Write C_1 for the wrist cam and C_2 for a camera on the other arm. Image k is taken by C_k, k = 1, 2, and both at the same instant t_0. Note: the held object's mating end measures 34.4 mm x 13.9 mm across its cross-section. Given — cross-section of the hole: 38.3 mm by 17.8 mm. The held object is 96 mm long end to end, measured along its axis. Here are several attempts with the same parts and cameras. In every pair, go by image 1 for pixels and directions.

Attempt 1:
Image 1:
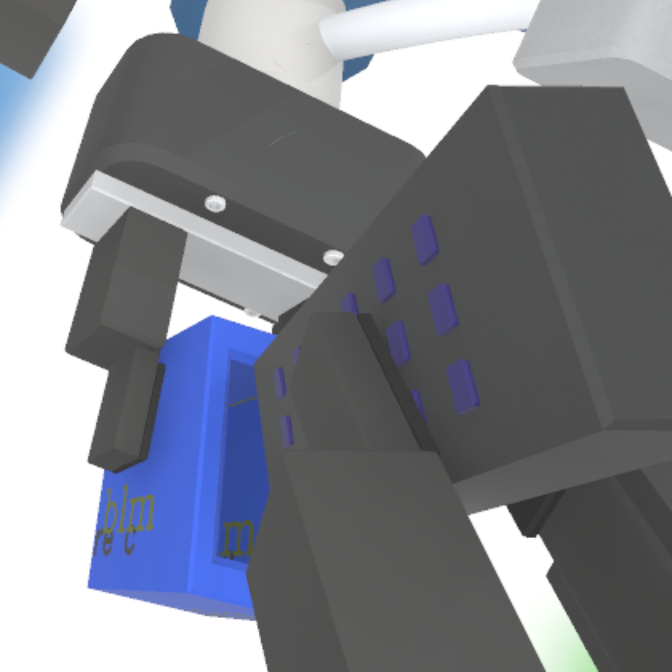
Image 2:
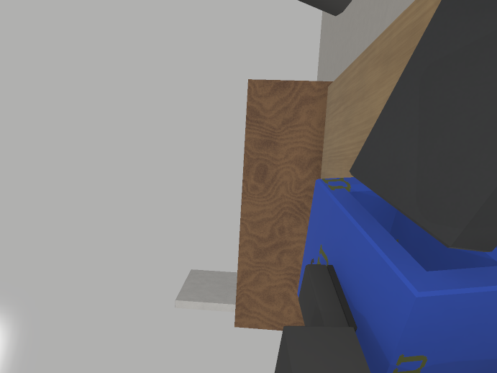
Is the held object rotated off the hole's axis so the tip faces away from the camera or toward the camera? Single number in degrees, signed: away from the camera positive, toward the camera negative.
16
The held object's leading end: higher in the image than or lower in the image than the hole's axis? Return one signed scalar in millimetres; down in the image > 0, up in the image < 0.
-0.7
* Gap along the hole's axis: 4.2 mm

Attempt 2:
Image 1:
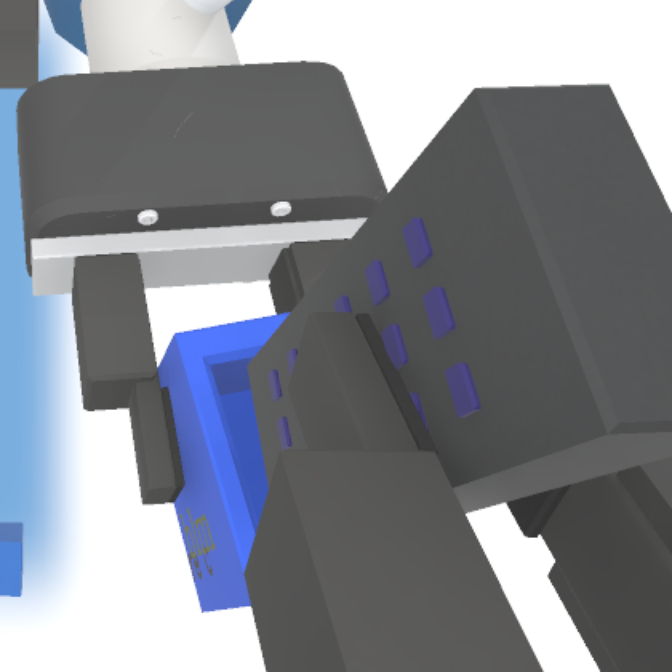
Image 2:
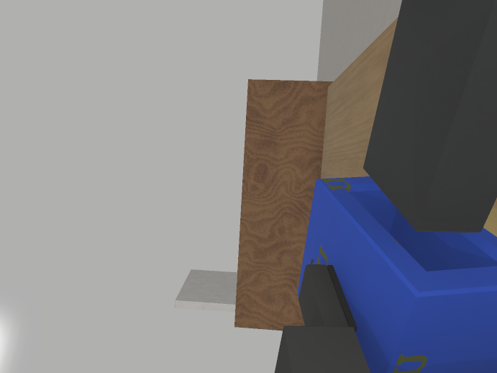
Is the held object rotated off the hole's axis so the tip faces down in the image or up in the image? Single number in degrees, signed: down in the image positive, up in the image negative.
0
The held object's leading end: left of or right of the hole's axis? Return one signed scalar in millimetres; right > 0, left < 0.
1.3
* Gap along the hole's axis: 4.8 mm
